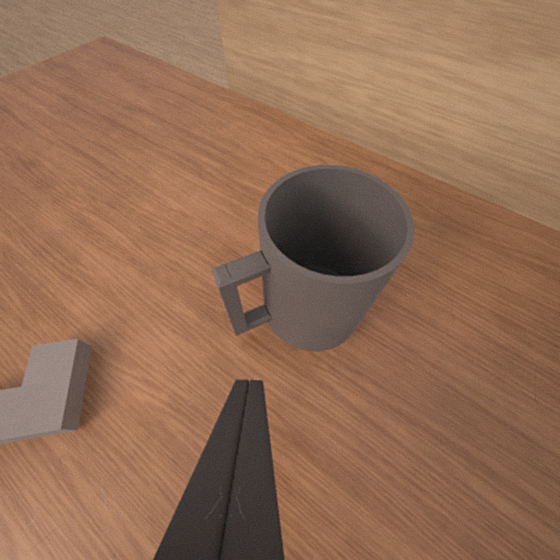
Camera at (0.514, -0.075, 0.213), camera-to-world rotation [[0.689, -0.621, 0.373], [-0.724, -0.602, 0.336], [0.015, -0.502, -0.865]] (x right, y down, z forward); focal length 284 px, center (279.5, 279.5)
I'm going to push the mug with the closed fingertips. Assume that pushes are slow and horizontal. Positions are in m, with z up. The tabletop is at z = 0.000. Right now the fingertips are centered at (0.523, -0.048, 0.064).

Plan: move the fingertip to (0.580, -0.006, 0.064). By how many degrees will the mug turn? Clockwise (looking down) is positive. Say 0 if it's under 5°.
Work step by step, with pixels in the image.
The push goes from (249, 385) to (270, 266).
In the image, it goes mostly up.
The center of mass is at (311, 279). Projected to the push's height, it's at (314, 264).
The push's line passes left of the center of mass.
Pushing up, left of the center of mass, turns it clockwise.
Answer: 19
